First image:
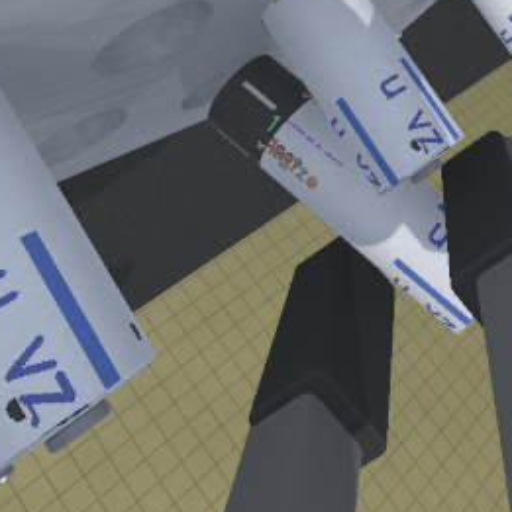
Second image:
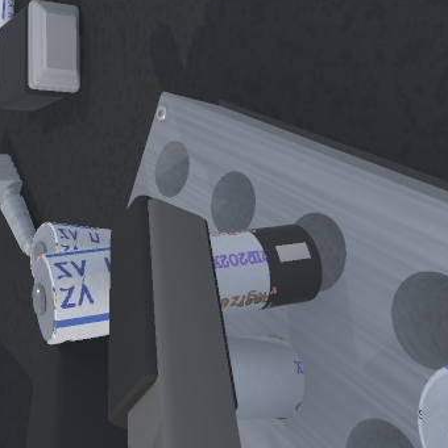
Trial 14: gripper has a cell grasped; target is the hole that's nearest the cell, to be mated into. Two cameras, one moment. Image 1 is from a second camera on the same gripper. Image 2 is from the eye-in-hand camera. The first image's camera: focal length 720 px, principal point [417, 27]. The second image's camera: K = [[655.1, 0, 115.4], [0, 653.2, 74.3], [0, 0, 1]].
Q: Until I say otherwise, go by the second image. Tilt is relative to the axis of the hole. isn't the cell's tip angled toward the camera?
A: yes
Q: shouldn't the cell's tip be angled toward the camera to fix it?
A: no
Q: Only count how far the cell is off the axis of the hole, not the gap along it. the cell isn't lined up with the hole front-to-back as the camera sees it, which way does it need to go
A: forward, toward the camera
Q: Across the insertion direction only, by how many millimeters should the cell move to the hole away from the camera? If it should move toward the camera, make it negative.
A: -1 mm
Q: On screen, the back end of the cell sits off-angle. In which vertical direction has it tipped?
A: Down
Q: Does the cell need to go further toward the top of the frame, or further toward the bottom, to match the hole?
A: Further toward the top
